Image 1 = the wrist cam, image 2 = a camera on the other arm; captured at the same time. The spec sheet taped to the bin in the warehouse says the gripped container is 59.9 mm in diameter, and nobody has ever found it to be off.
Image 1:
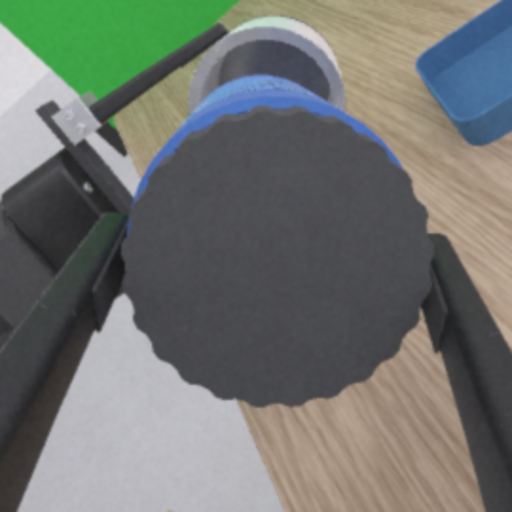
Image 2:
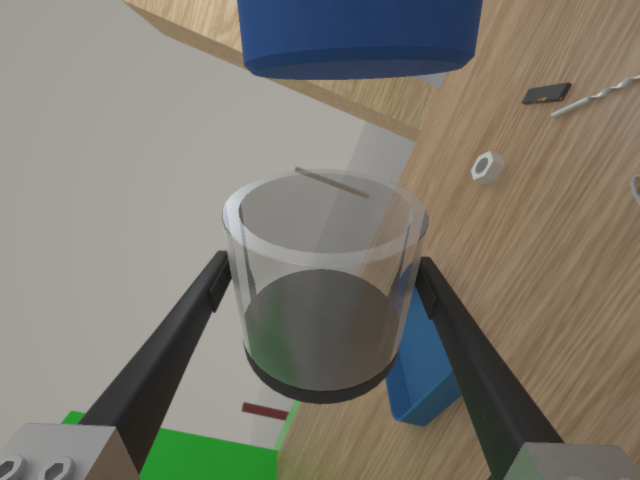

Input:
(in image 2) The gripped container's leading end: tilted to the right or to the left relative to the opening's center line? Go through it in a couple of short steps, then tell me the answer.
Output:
Leading end at (354, 72)
10 mm back along its center line: (355, 30)
If it were straight, that would be at (357, 29)
The difference has a component of 1.9 px to the left
At about 3.82 px/mm, that's 1.9 / 3.82 = 0.5 mm
Its back end leans asin(0.5 / 10) = 3° that way, so its leading end points to the right
Answer: Right

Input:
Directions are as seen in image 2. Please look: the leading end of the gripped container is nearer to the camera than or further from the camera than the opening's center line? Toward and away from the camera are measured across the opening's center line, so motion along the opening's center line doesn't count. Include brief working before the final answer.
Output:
Image 2: leading end at (354, 72), opening at (325, 204)
Image 1: leading end at (261, 151), opening at (266, 108)
Let g be the gap along the axis, d the offset away from image 2's camera, and s the offset to the right in image 2
s ≈ 7.2 mm
In image 2 it looks 36.5 mm out along the axis: 0.89 g + 0.45 d - 0.02 s = 36.5
In image 1 it looks 17.0 mm out along the axis: 0.23 g - 0.76 d + 0.61 s = 17.0
Solving: g = 43.0 mm, d = -3.6 mm
Answer: Nearer

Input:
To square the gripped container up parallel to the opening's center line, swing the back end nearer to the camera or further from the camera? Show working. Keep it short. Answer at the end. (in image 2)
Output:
If it were straight, the gripped container would be seen about 85° from end-on
It's seen about 94° from end-on
Its back end leans 94 - 85 = 9° further from the camera, so its leading end points nearer to the camera
Answer: Nearer

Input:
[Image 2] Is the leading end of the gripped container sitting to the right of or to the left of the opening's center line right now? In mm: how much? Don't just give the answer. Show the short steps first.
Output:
Leading end at (354, 72), opening at (325, 204)
Gap along the axis ≈ 42.7 mm
Pushed straight in, it lands at (345, 209)
Its miss has a component of 20.1 px to the right
Scale that way ≈ 2.8 px/mm
Offset = 20.1 / 2.8 = 7.2 mm
Answer: 7.2 mm right

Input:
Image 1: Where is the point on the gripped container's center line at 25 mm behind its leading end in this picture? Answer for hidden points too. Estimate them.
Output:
(262, 163)

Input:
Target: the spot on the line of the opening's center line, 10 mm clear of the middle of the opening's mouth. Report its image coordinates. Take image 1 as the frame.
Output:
(265, 113)

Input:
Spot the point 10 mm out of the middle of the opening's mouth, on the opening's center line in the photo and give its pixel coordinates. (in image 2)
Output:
(326, 178)

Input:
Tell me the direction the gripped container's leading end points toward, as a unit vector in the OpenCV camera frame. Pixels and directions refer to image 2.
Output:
[0.02, 0.92, 0.40]

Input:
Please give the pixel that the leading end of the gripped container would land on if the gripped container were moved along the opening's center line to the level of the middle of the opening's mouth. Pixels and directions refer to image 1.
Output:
(268, 125)

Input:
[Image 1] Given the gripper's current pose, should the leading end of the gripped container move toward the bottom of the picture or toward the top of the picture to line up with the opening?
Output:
Up

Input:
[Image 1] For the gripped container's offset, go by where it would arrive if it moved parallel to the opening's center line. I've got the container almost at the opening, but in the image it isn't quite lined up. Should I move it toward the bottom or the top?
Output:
top

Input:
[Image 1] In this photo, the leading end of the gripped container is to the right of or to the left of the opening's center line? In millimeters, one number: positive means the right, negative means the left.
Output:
0.8
